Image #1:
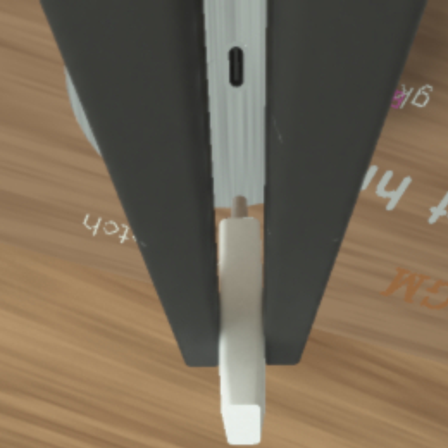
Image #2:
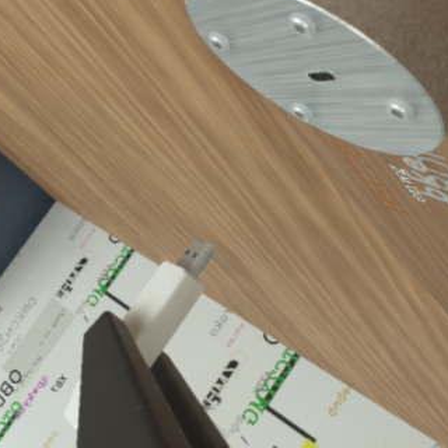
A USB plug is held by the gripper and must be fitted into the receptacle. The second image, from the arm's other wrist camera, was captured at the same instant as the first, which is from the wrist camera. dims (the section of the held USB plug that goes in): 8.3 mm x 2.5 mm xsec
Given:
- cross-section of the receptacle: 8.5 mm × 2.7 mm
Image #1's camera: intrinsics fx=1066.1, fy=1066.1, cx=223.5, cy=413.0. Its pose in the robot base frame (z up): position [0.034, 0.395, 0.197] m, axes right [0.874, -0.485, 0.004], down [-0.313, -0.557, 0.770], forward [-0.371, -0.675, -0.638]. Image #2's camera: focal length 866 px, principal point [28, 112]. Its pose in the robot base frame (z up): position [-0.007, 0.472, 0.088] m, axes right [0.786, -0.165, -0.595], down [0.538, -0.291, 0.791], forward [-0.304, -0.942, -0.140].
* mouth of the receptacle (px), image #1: [236, 67]
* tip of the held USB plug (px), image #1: [239, 215]
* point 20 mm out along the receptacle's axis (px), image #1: [237, 132]
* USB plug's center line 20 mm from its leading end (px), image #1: [241, 303]
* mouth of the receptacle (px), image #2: [321, 76]
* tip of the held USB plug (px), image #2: [205, 243]
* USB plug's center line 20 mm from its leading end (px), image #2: [146, 327]
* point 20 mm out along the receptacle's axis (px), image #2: [267, 154]
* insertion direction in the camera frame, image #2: [0.60, -0.79, 0.14]
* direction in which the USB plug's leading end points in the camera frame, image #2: [0.60, -0.79, 0.14]
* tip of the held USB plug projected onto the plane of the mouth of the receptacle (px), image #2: [321, 76]
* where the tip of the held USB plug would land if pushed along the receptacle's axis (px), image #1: [236, 67]
